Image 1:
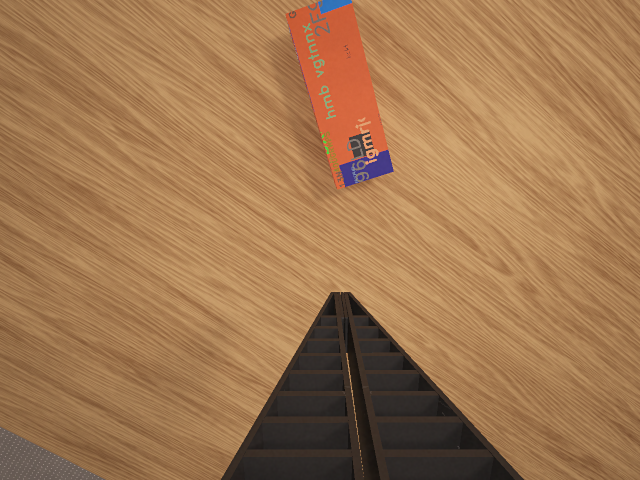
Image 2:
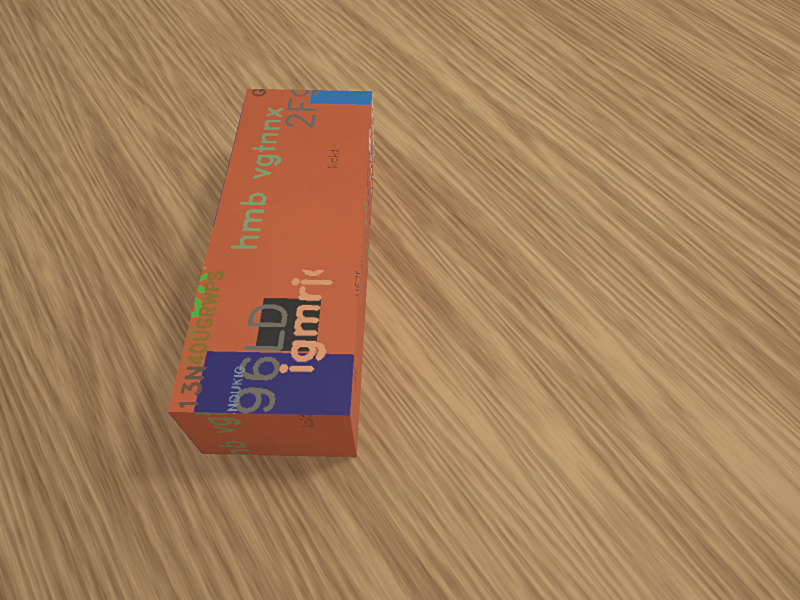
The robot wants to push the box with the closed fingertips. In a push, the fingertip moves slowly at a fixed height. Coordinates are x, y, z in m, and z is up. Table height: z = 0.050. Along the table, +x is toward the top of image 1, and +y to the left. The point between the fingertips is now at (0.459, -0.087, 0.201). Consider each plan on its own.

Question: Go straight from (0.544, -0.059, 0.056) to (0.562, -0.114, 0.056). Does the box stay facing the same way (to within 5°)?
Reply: No.

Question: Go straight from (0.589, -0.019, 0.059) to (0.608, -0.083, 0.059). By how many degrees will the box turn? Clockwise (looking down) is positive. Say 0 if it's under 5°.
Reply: 24

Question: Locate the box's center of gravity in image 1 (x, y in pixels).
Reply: (341, 101)

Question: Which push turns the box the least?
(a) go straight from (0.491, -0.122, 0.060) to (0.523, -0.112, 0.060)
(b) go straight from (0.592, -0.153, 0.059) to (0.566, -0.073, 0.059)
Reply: (a)

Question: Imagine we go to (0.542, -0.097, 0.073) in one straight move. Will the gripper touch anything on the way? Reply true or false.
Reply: true
